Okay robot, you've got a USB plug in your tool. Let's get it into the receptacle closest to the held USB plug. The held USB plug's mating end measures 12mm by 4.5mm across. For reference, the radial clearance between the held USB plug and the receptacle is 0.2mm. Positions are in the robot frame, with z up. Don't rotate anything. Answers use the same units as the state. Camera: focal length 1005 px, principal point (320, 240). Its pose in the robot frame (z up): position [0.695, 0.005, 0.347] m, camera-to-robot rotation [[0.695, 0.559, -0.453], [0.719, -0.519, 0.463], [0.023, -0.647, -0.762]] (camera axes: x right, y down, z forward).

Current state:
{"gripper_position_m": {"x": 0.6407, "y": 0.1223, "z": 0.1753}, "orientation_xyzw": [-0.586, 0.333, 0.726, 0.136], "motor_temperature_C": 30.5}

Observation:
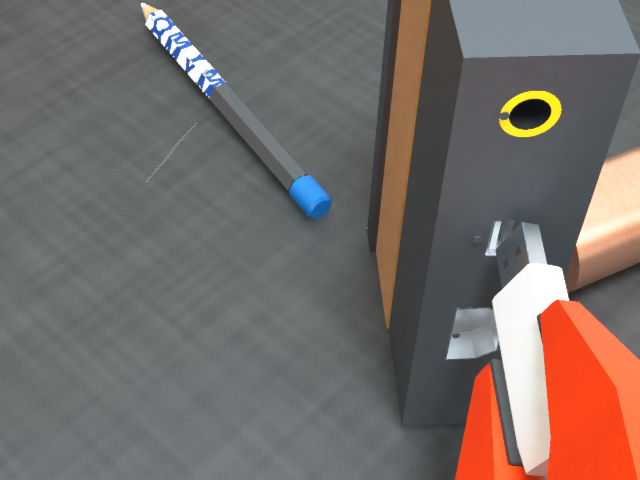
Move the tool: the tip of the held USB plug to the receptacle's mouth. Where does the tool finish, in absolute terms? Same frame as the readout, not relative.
{"x": 0.6370, "y": 0.1216, "z": 0.1724}
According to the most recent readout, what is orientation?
[-0.586, 0.333, 0.726, 0.136]
